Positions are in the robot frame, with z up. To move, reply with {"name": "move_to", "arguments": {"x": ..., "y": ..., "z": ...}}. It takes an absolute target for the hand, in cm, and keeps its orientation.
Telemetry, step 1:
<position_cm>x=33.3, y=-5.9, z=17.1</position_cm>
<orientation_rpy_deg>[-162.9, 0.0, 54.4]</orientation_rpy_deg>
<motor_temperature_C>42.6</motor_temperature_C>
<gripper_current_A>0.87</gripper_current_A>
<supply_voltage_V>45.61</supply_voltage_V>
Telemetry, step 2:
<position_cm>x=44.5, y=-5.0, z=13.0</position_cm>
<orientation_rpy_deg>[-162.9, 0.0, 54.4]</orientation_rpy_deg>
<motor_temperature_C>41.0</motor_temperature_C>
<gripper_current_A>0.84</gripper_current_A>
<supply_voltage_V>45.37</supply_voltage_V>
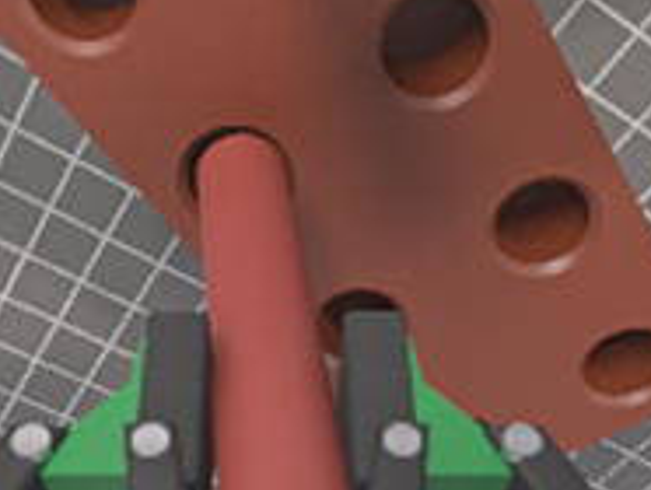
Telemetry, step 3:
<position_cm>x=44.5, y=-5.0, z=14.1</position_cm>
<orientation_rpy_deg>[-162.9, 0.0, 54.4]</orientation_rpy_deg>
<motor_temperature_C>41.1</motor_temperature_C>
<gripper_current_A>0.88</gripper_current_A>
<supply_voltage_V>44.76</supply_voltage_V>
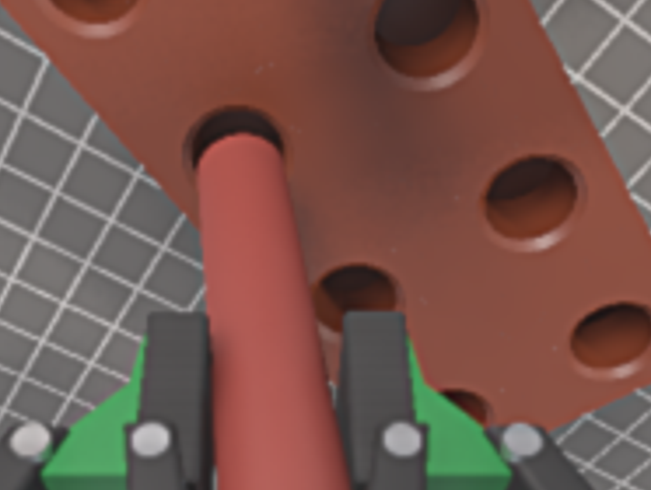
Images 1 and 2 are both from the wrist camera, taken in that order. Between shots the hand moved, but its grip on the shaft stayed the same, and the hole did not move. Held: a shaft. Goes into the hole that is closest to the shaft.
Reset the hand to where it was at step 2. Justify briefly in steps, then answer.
Now at x=44.5, y=-5.0, z=14.1
Move by x=0.0, y=0.0, z=-1.1
x: 44.5 + 0.0 = 44.5
y: -5.0 + 0.0 = -5.0
z: 14.1 - 1.1 = 13.0
Answer: {"name": "move_to", "arguments": {"x": 44.5, "y": -5.0, "z": 13.0}}
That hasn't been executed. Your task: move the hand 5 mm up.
{"name": "move_to", "arguments": {"x": 44.5, "y": -5.0, "z": 14.6}}
